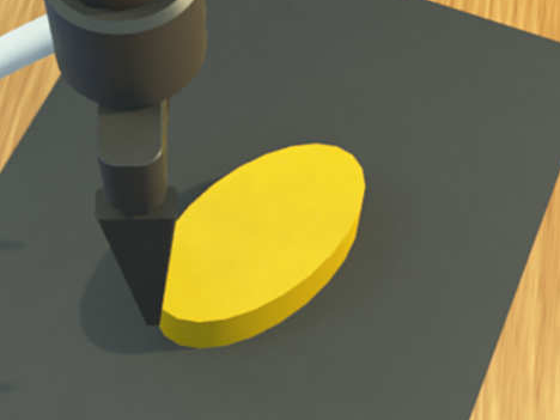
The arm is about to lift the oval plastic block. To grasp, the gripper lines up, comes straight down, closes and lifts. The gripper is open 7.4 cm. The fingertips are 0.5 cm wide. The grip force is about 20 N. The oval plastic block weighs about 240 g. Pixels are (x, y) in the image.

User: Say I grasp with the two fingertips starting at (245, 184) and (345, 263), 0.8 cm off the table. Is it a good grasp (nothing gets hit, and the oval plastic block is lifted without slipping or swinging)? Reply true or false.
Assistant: true
